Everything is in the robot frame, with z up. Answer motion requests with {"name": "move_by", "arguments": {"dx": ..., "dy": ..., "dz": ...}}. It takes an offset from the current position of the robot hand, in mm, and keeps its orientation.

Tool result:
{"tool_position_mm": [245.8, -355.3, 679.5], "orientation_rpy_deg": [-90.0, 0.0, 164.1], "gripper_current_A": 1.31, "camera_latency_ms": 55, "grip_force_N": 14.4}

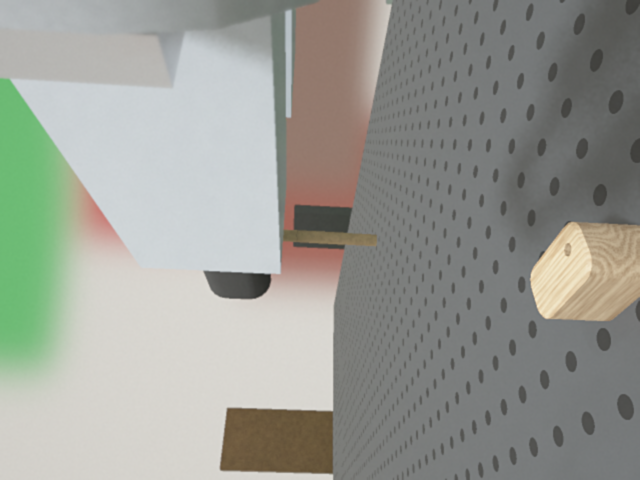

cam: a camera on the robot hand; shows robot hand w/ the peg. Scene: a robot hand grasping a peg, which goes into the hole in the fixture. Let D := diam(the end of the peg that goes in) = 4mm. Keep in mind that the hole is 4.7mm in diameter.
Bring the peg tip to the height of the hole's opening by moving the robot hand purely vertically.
{"name": "move_by", "arguments": {"dx": 0.0, "dy": 0.0, "dz": -66.7}}
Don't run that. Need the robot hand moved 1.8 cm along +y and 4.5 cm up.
{"name": "move_by", "arguments": {"dx": 0.0, "dy": 18.0, "dz": 45.0}}
